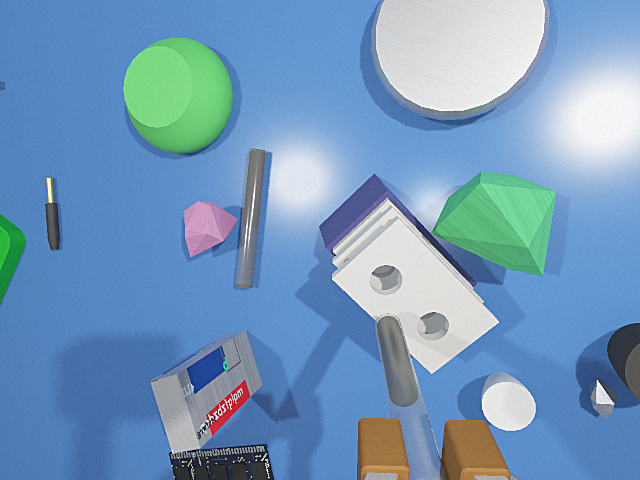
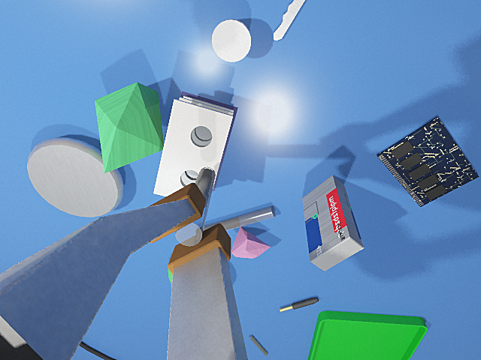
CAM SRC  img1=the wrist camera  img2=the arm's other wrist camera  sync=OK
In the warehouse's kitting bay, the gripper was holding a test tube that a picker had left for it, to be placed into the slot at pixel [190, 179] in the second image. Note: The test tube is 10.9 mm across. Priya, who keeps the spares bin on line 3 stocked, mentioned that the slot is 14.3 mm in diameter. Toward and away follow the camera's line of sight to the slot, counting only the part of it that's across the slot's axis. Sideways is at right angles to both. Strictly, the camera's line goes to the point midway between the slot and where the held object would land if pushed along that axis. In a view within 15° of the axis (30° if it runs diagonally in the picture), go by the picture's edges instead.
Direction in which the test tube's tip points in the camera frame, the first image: [0.04, -0.30, 0.95]
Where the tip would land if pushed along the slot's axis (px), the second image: (208, 169)
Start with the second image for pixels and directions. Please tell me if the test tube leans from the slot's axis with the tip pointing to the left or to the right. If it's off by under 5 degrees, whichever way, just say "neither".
neither
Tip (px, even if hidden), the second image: (207, 174)
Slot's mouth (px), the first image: (385, 280)
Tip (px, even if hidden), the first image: (387, 323)
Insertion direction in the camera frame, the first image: [0.04, -0.30, 0.95]
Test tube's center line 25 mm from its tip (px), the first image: (395, 357)
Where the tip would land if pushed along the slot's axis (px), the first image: (384, 311)
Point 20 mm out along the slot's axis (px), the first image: (391, 300)
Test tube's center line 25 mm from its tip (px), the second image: (203, 187)
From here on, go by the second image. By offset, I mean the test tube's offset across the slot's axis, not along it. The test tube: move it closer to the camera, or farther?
Farther
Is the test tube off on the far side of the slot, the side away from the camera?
No
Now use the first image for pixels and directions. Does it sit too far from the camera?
Yes.
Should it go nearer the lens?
Yes
